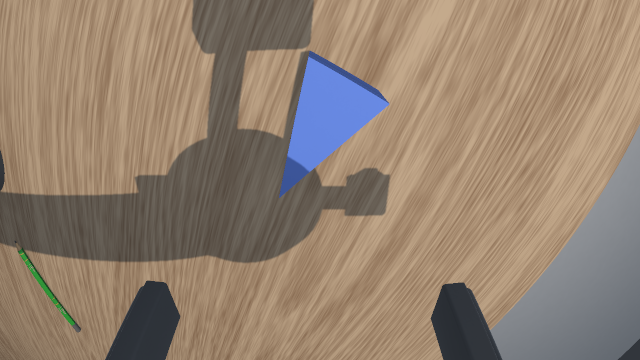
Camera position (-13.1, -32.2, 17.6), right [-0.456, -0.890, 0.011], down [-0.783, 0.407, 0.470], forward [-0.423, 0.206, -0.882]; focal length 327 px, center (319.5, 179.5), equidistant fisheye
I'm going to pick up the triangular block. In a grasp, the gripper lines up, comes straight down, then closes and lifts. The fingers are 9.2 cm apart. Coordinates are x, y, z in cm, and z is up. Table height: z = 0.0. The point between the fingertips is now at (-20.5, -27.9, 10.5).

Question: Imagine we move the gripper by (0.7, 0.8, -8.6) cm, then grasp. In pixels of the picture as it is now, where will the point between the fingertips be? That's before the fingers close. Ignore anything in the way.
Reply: (289, 180)

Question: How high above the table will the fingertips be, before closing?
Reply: 1.9 cm

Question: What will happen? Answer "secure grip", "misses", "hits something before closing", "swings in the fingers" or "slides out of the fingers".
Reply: secure grip
